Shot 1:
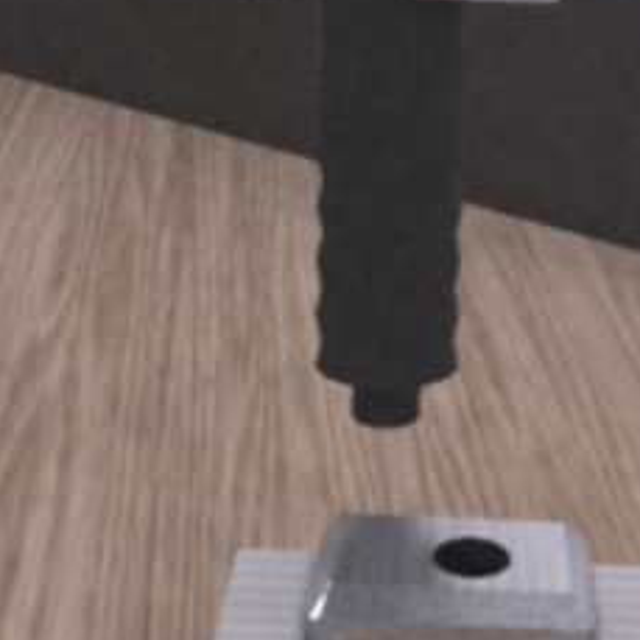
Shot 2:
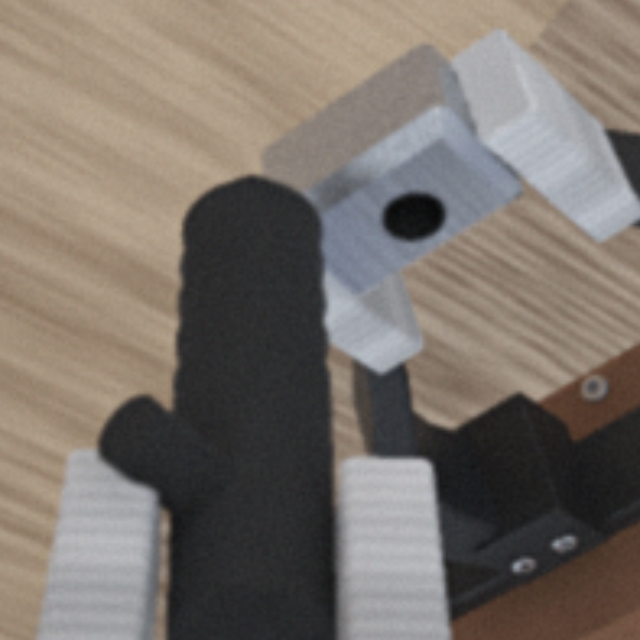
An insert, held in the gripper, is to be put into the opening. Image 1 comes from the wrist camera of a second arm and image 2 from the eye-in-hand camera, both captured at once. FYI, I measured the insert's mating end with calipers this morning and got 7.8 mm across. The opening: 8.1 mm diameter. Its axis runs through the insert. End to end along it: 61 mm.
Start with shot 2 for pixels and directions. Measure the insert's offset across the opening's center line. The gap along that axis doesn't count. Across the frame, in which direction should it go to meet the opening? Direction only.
right
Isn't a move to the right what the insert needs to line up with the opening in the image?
Yes
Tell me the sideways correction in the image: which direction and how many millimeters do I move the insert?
Right, 19 mm
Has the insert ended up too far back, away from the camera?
No
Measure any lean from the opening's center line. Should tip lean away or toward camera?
toward
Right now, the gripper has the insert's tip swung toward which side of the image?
Right
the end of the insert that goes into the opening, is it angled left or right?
right
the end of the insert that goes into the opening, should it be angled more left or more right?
left
